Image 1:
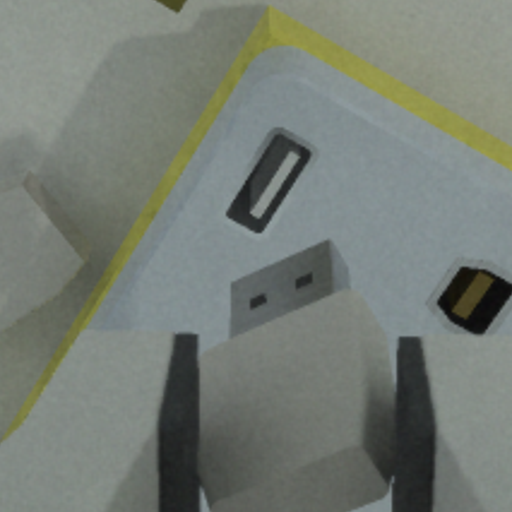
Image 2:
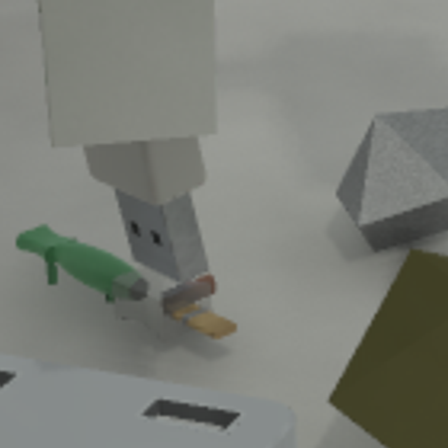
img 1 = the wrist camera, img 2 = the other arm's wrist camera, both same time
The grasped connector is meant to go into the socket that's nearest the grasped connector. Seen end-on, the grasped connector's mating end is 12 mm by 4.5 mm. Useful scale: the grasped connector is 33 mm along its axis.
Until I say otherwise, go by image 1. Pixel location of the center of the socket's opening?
[268, 184]

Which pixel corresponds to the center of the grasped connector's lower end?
[289, 274]

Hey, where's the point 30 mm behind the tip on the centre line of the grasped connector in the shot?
[298, 477]

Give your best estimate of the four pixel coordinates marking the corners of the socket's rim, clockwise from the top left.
[277, 131], [314, 152], [260, 235], [223, 215]

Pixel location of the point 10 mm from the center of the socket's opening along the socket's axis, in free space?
[268, 215]

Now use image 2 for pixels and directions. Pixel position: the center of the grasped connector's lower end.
[171, 266]

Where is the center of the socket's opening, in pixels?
[190, 414]

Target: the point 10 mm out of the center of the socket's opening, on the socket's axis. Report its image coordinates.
[186, 348]

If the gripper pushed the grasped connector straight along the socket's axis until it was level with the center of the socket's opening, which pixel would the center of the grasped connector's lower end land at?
[181, 423]

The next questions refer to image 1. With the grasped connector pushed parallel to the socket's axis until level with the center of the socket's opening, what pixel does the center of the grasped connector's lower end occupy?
[287, 194]

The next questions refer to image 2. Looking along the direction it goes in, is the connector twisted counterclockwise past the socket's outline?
No.

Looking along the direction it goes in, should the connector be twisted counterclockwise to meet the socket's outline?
Yes.

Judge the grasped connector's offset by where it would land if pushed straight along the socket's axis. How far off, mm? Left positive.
1 mm

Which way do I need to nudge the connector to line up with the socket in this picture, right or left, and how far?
Right, 1 mm

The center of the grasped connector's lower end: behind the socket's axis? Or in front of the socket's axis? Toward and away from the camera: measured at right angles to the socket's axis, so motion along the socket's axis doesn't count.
In front

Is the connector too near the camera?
Yes

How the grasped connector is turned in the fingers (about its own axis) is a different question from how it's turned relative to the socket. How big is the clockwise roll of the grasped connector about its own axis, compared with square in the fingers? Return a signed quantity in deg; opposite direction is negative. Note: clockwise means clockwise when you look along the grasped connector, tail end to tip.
-28
